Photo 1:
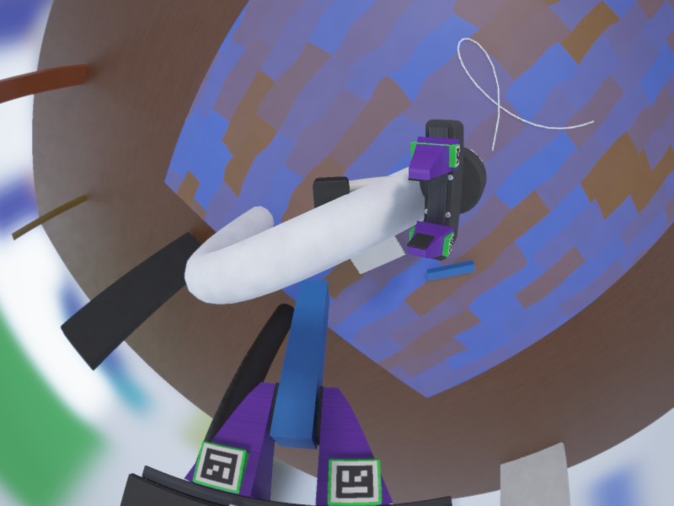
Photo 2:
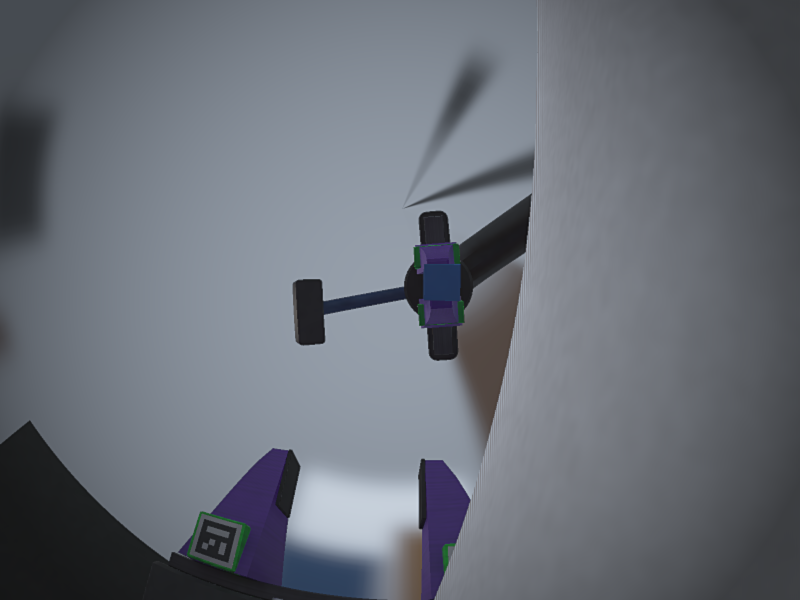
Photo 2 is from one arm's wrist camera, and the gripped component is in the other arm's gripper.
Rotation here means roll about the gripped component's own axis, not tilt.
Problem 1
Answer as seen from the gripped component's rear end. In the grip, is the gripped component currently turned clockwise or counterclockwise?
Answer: counterclockwise

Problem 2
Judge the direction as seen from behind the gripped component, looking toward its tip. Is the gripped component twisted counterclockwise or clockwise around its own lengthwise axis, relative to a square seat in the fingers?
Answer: counterclockwise

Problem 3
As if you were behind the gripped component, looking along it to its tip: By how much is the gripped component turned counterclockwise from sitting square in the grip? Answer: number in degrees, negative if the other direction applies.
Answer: +5
